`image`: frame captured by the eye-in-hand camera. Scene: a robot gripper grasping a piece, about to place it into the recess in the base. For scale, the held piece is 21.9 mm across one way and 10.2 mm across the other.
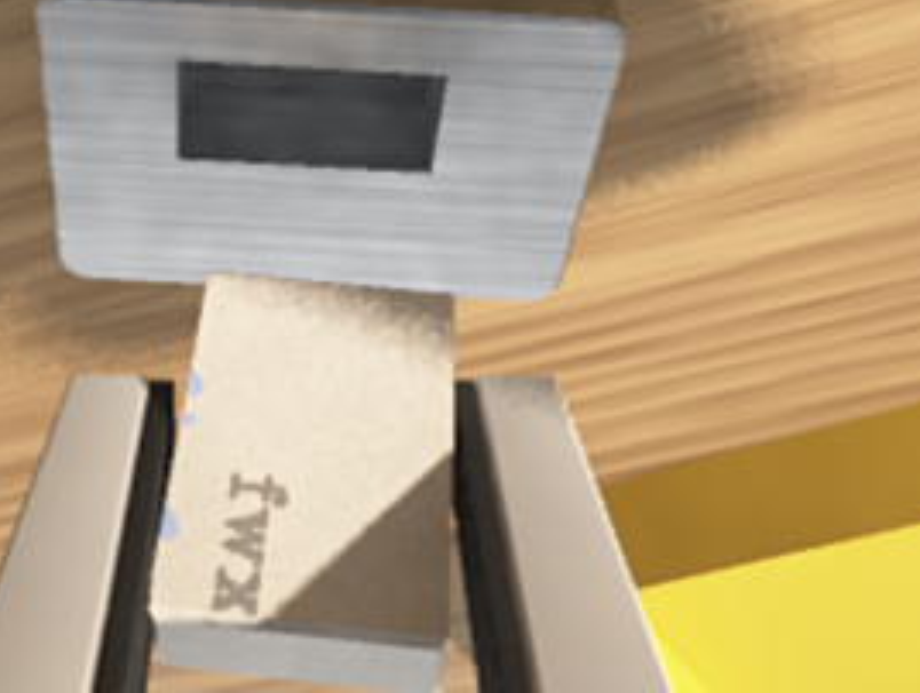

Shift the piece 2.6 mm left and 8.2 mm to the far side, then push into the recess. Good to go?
No. That move goes the wrong way. Swing the piece's tail end 5 degrees right and 3 degrees to the near side, pivoting on its leading end. Twist it 3 degrees clockwise, as seen from its tail end. Move the piece 2.6 mm left and 8.2 mm to the near side. Then push it straight in.
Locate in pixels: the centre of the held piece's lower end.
(331, 309)
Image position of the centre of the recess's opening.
(308, 119)
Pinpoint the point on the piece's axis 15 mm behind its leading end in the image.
(315, 471)
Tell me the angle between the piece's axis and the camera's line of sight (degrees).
58
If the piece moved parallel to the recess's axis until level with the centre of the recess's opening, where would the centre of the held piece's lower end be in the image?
(333, 175)
